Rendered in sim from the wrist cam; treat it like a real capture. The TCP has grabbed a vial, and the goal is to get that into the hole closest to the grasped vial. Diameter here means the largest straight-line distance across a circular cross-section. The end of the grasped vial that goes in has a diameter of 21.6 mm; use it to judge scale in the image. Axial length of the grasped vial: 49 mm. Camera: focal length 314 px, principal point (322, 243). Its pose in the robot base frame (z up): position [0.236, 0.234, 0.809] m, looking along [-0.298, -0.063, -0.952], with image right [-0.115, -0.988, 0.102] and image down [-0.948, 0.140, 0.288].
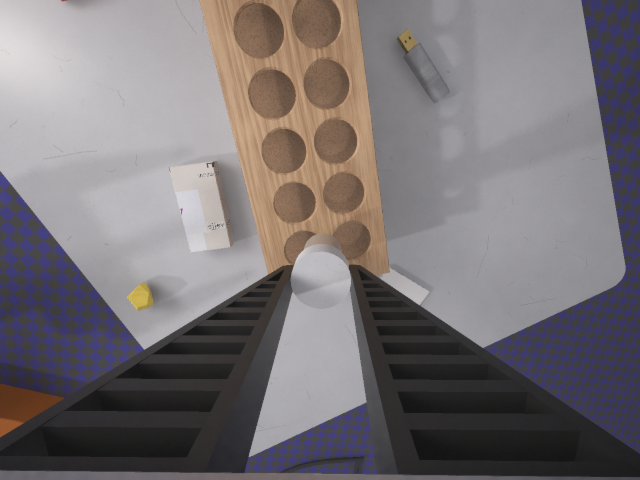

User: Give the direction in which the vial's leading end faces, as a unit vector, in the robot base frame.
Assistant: [-0.07, -0.11, -0.99]
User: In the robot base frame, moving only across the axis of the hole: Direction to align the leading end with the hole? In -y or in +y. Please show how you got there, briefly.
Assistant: Move right ≈ -10.0 mm, along [0.10, -0.99, 0.00]
Move away from the camera ≈ 0.9 mm, along [-0.99, -0.10, 0.00]
y: -10.0 × -0.99 + 0.9 × -0.1 = 9.8 mm
Answer: +y
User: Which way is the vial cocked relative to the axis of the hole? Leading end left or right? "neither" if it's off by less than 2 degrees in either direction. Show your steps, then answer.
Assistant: Leading end at (322, 251)
30 mm back along its center line: (321, 267)
If it were straight, that would be at (329, 270)
The difference has a component of 6.4 px left
At about 2.05 px/mm, that's 6.4 / 2.05 = 3.1 mm
Its back end leans asin(3.1 / 30) = 6° that way, so its leading end points right
Answer: Right
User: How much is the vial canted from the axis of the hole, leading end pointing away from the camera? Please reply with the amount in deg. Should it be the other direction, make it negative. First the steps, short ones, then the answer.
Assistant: If it were straight, the vial would be seen about 19° from end-on
It's seen about 15° from end-on
Its back end leans 19 - 15 = 4° toward the camera, so its leading end points away from the camera
Answer: +4
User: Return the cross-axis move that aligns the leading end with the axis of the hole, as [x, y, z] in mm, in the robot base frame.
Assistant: [-2.0, 9.8, 0.0]
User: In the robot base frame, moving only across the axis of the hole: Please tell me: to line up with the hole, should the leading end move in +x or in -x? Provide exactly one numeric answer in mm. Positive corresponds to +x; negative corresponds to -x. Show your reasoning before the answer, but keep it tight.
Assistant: Move right ≈ -10.0 mm, along [0.10, -0.99, 0.00]
Move away from the camera ≈ 0.9 mm, along [-0.99, -0.10, 0.00]
x: -10.0 × 0.1 + 0.9 × -0.99 = -1.9 mm
Answer: -1.9
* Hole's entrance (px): (305, 250)
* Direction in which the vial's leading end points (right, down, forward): [0.02, -0.23, 0.97]
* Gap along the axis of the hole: 12.2 mm
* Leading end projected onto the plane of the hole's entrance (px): (320, 245)
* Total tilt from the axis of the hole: 8 degrees
